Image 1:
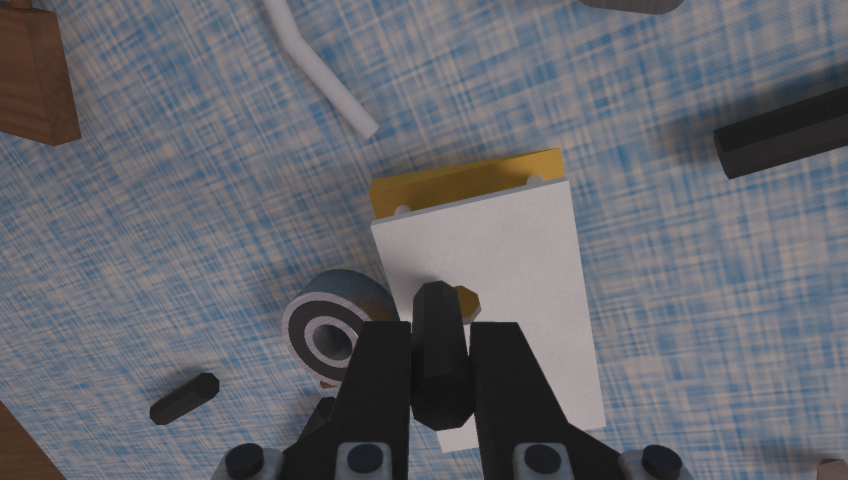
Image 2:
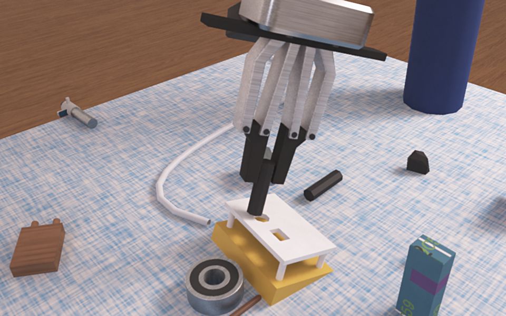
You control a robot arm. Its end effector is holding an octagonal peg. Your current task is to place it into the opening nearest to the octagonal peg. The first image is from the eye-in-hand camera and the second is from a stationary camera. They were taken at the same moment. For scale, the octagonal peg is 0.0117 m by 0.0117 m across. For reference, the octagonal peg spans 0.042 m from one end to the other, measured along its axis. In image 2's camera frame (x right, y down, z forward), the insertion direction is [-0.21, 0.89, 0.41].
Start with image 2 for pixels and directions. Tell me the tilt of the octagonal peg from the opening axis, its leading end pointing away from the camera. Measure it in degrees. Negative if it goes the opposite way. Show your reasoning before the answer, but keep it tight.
Leading end at (254, 212)
30 mm back along its center line: (263, 176)
If it were straight, that would be at (263, 178)
The difference has a component of 1.7 px further from the camera
At about 0.6 px/mm, that's 1.7 / 0.6 = 2.8 mm
Its tail end leans asin(2.8 / 30) = 5° that way, so its leading end points nearer to the camera
Final answer: -5
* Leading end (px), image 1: (436, 302)
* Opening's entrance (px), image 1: (457, 306)
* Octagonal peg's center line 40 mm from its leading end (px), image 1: (442, 395)
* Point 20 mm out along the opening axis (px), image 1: (458, 350)
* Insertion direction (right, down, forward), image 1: [0.04, -0.39, 0.92]
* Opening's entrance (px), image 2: (261, 217)
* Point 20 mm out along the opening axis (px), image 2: (267, 195)
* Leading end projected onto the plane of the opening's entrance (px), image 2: (253, 215)
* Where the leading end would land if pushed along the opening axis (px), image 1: (437, 296)
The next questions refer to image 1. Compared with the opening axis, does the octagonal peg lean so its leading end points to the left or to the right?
Left
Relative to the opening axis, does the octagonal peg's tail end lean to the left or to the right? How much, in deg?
Right, 3°
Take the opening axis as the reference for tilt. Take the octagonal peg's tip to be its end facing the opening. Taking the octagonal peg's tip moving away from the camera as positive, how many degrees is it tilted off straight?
5°
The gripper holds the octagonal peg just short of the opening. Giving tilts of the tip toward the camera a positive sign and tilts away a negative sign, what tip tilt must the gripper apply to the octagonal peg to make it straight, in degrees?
+5°
